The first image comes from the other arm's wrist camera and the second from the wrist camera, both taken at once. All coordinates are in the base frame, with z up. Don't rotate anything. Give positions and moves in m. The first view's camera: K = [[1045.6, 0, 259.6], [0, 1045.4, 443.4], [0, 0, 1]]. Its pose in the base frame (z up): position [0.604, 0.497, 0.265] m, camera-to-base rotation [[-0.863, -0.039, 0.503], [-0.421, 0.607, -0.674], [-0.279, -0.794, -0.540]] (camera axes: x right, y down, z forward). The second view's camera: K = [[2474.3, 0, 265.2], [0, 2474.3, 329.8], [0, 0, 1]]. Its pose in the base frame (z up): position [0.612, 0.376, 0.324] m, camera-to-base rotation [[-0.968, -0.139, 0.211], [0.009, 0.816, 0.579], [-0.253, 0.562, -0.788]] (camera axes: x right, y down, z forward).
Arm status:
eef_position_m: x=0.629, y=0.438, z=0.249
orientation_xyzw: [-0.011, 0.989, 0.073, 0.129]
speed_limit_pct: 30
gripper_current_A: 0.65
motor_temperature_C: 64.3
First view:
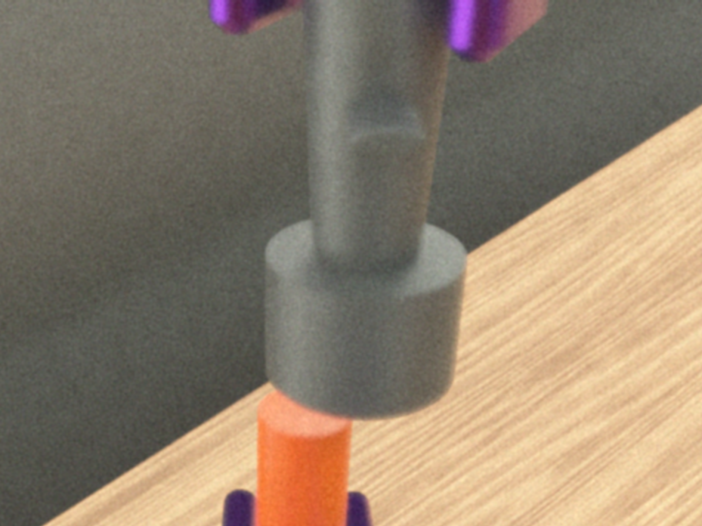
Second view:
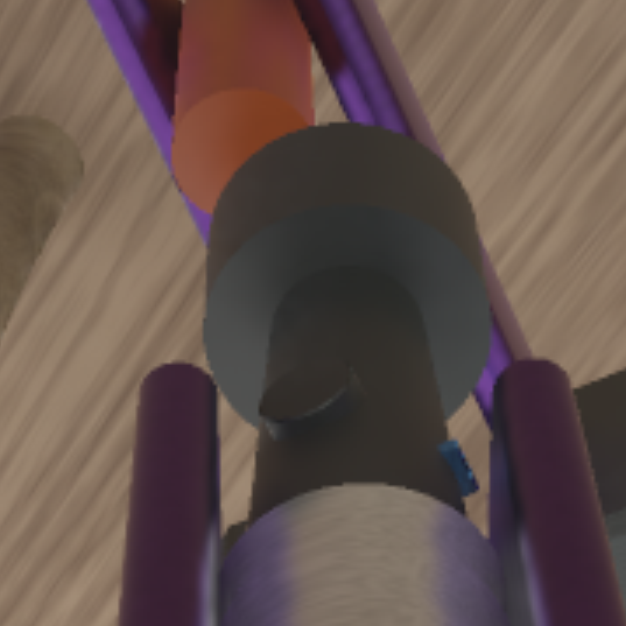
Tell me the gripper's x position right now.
0.629 m
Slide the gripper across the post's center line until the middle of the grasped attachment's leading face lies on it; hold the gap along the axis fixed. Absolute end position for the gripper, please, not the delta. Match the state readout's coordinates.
x=0.634, y=0.436, z=0.250
